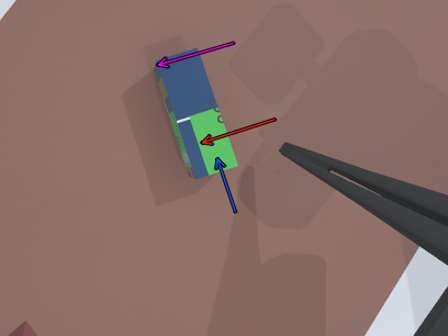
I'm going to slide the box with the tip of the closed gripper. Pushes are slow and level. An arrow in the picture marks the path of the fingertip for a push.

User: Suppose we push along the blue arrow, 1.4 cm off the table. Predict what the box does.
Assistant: It slides along with almost no turn.
